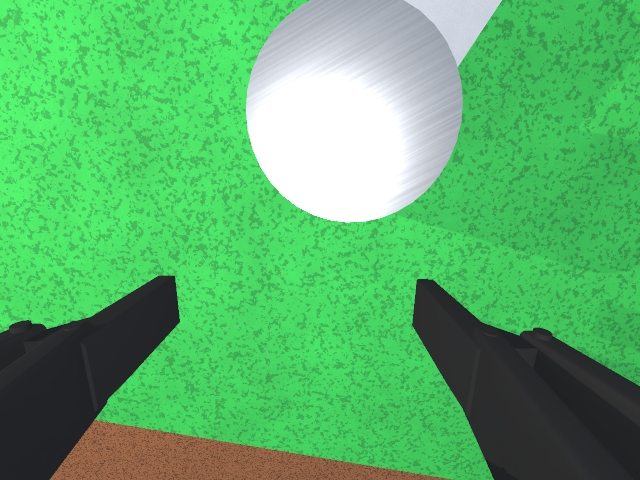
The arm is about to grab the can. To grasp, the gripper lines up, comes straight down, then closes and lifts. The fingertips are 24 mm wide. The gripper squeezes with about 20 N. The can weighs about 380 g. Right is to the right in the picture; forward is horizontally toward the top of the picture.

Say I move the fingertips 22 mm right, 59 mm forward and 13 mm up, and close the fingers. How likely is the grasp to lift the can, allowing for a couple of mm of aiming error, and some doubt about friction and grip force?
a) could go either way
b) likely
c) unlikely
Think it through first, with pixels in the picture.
Open fingertips: [200, 167] and [496, 171]
Their height above the table: 107 mm
Way in: clear.
The fingers overlap it by 3 mm from their tips.
Width at the pads: 72 mm
Once gripped, the pads press on it about 10° from head-on.
Weight: about 380 g
Center of mass: [342, 134], 18 mm horizontally from the middle of where it's gripped
The pads can hold that.
Answer: b

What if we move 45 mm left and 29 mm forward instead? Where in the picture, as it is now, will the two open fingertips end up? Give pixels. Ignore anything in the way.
[66, 237] and [316, 241]

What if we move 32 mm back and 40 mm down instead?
[214, 319] and [390, 321]

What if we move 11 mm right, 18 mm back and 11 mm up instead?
[196, 349] and [444, 352]

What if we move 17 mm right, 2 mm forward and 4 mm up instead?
[211, 299] and [456, 302]

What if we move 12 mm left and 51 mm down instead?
[197, 264] and [370, 266]

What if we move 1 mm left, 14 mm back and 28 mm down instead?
[203, 301] and [395, 303]
